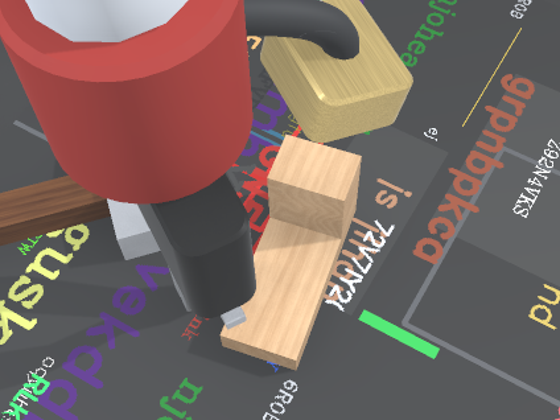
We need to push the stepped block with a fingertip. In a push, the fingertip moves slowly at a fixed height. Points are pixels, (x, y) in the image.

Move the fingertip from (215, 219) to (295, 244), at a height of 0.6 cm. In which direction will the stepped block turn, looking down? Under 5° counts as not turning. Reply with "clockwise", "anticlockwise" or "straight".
straight
